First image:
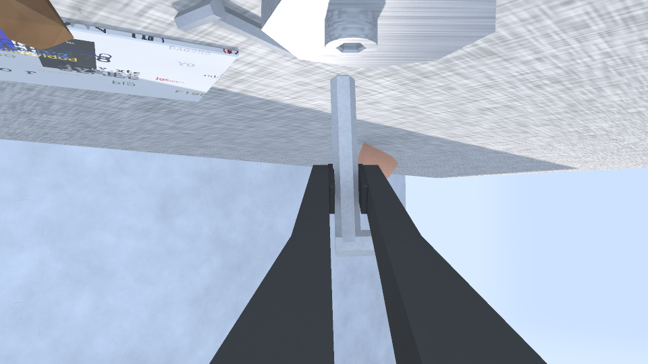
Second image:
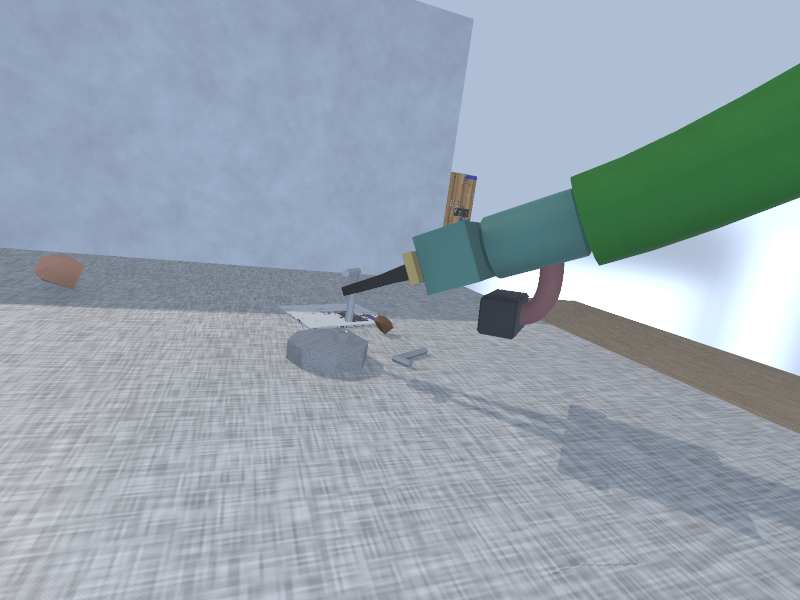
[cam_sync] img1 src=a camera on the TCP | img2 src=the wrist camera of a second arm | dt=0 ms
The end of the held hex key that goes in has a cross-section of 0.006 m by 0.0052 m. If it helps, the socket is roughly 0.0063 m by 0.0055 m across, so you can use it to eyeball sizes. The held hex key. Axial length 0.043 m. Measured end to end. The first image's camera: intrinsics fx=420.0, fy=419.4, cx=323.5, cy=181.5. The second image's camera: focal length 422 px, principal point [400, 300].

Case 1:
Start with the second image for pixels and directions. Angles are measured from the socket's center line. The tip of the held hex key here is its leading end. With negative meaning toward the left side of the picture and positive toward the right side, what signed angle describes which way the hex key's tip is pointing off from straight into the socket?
-2°
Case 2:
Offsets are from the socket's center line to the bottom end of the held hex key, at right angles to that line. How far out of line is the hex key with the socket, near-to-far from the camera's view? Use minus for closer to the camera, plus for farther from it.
+0.7 mm
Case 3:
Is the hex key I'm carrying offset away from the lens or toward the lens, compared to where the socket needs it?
It's offset away from the lens.
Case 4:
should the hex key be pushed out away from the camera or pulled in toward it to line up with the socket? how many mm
pulled in toward the camera, 0.7 mm
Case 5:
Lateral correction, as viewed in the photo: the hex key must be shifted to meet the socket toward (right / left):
Left
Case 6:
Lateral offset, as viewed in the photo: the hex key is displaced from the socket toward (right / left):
Right
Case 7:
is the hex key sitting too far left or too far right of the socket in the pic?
too far right
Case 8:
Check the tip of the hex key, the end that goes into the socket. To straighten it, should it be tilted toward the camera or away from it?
Toward the camera
